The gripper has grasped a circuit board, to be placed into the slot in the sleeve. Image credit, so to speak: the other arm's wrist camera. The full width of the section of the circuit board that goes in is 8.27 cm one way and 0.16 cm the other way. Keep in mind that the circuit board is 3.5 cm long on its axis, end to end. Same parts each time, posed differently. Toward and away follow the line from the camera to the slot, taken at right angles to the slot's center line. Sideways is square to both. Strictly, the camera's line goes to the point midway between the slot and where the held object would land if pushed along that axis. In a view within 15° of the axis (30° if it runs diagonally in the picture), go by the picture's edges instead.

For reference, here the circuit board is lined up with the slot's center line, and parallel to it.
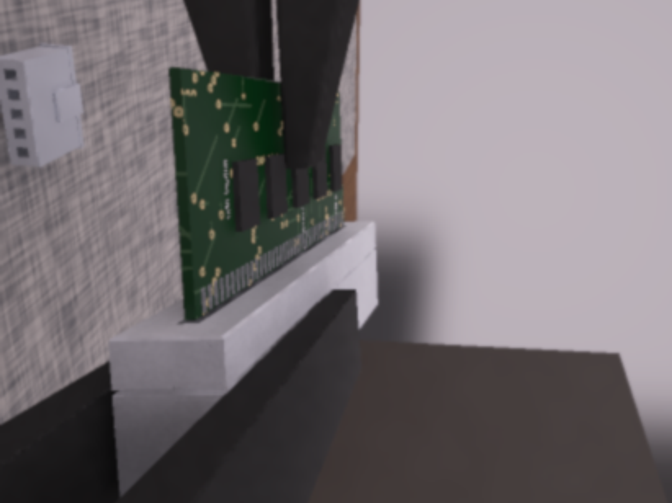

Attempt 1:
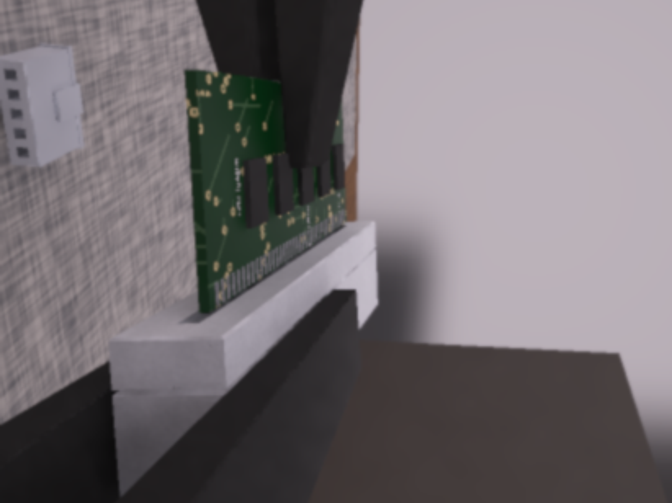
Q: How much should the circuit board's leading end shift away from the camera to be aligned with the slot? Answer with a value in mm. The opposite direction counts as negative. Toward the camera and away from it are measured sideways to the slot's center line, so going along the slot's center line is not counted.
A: -3.3
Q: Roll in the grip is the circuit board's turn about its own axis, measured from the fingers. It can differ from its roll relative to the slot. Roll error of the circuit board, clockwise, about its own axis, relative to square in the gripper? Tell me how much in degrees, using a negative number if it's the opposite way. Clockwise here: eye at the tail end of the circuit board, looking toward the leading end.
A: -17
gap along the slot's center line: 0.1 mm

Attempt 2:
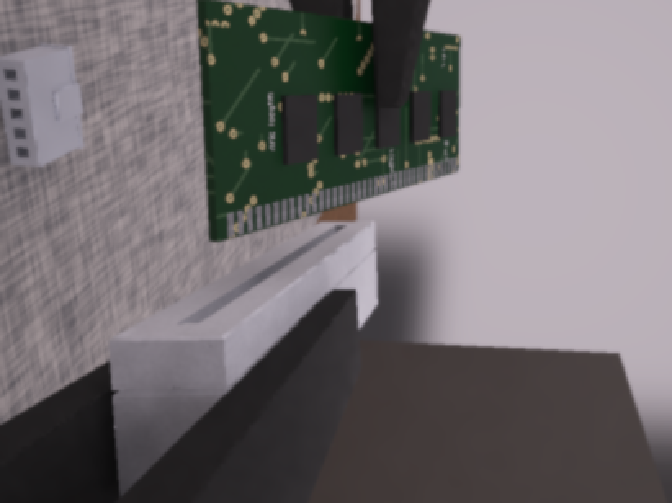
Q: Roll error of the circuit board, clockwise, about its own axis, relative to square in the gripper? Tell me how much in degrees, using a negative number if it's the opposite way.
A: 21
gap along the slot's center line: 12.0 mm

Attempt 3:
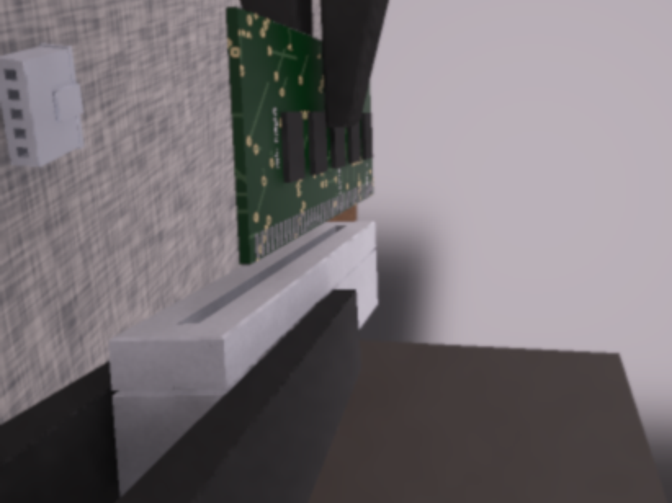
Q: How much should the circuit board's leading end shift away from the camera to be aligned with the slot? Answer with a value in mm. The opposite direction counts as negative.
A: 2.8
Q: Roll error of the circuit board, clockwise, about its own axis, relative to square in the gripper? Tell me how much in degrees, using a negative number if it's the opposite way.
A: 0
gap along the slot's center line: 8.1 mm

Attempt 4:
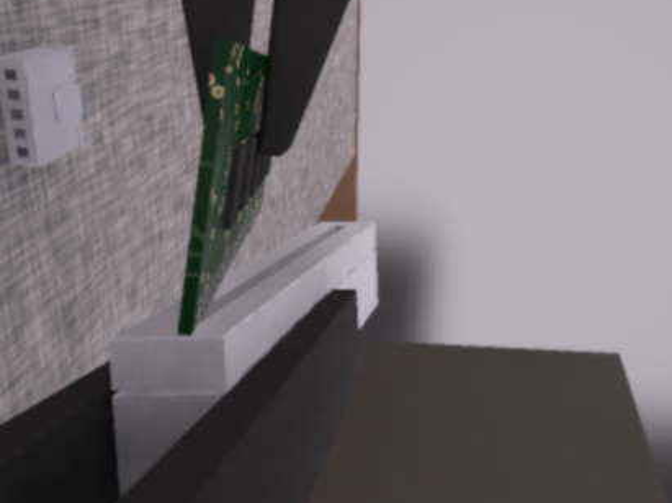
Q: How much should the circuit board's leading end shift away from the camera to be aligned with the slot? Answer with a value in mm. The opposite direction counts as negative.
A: 13.8
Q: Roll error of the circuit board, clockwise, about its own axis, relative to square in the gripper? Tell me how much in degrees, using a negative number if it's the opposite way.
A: 7
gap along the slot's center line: 4.8 mm

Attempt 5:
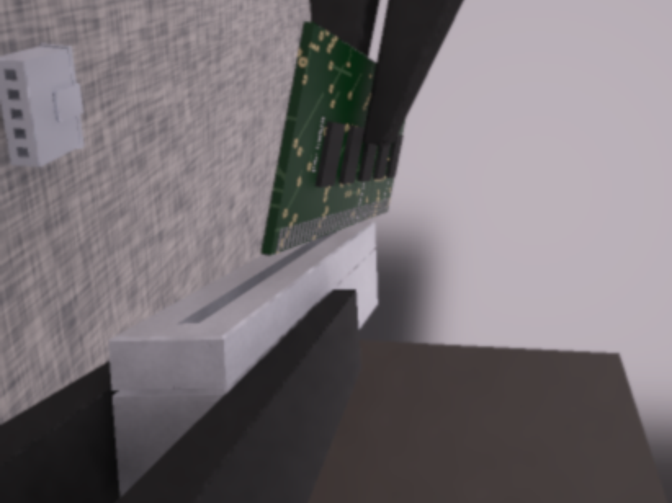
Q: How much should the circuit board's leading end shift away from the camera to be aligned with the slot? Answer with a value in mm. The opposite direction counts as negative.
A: -3.1
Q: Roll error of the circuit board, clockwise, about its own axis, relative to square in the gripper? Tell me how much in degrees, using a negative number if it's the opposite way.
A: 0
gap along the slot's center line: 5.4 mm

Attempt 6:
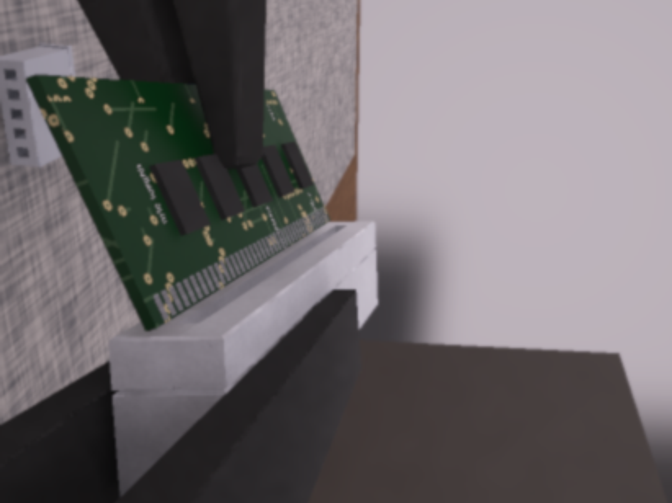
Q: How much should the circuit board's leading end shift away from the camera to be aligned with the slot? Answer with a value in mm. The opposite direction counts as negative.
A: 5.6
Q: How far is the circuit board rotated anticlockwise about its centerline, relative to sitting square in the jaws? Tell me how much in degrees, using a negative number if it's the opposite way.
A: 9
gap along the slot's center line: 1.4 mm

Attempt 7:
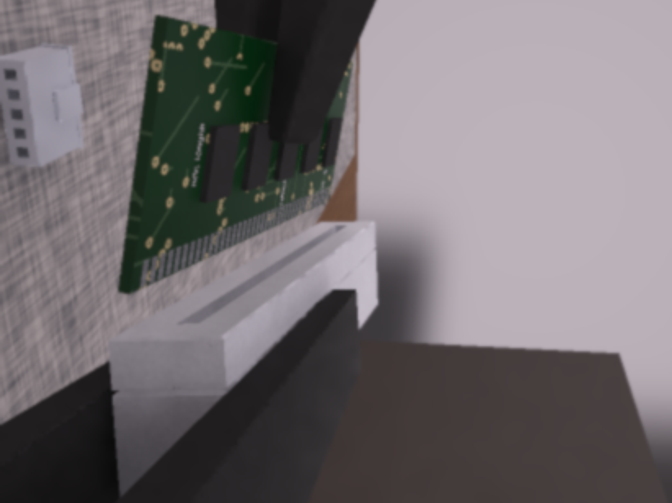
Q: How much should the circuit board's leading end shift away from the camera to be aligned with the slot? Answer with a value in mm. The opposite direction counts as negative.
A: 7.3
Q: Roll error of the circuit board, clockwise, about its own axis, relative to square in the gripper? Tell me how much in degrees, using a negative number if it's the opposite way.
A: -26
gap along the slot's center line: 7.0 mm
